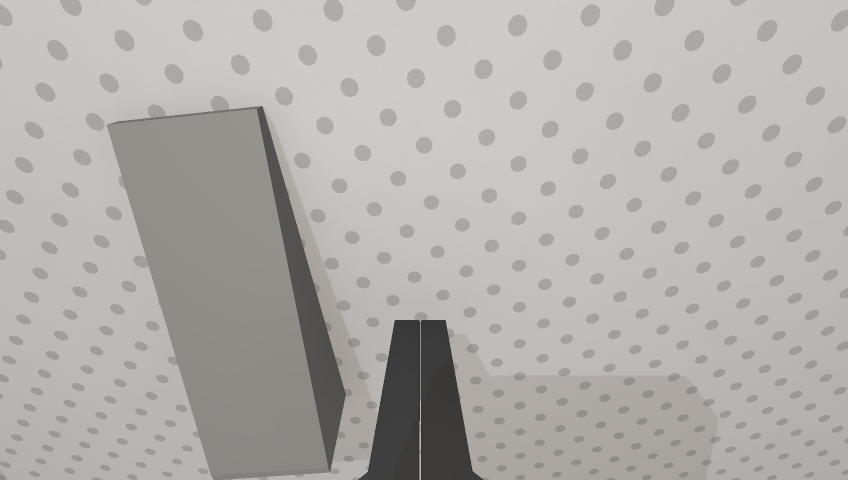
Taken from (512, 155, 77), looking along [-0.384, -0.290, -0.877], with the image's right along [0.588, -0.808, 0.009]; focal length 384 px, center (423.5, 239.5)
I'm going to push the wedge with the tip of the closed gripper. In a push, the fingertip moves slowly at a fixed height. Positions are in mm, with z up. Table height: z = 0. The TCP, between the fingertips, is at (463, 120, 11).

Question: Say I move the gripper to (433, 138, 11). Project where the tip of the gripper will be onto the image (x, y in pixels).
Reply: (286, 377)

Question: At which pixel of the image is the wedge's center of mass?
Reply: (256, 340)

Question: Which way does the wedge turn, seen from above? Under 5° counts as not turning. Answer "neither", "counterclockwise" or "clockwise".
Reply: clockwise
